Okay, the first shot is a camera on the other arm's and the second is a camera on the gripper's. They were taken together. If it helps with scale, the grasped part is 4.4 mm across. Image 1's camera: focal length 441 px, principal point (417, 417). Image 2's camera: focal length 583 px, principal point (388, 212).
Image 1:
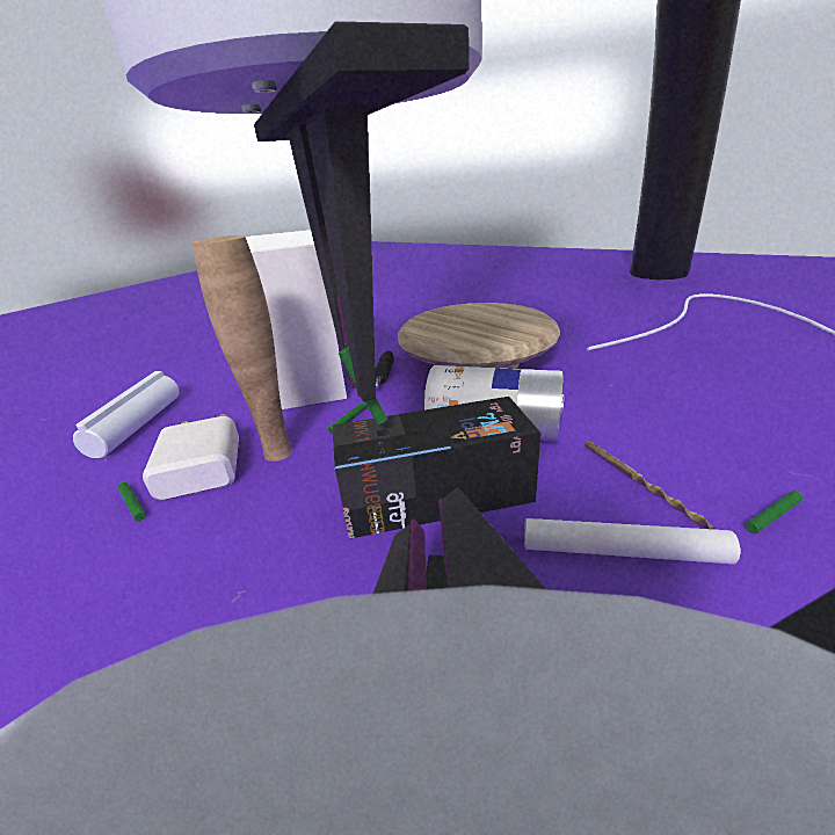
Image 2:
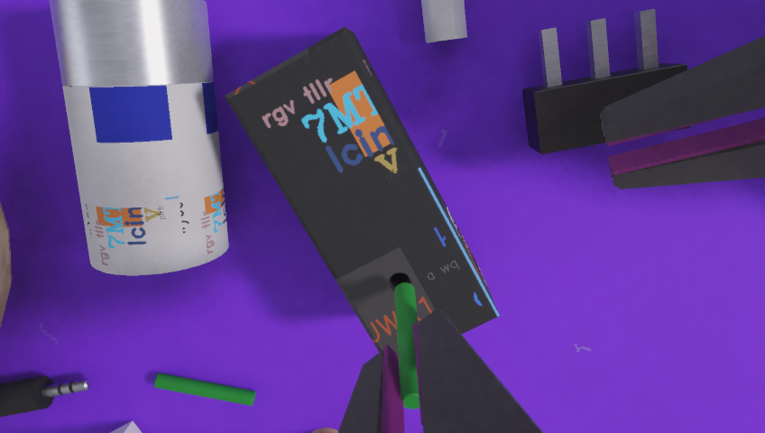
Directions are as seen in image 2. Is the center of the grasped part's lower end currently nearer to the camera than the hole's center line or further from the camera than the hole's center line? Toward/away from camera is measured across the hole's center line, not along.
Nearer

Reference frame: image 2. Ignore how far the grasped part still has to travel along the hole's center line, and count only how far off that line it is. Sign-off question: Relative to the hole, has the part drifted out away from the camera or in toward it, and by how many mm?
In toward the camera, 0.7 mm

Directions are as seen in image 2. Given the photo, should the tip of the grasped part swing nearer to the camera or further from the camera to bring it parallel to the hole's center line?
Further

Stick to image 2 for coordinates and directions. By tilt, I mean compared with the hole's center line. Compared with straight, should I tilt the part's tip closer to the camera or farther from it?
Farther from the camera.
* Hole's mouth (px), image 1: (383, 432)
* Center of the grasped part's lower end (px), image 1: (382, 421)
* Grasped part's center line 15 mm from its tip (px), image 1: (363, 386)
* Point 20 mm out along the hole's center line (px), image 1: (376, 383)
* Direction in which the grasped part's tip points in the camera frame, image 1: [0.41, 0.83, 0.39]
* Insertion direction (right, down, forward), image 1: [0.07, 0.87, 0.49]
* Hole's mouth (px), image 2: (399, 283)
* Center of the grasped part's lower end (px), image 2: (404, 289)
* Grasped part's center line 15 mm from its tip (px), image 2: (408, 340)
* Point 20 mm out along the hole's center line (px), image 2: (401, 322)
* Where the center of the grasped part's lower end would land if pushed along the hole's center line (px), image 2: (403, 280)
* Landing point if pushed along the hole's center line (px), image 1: (383, 433)
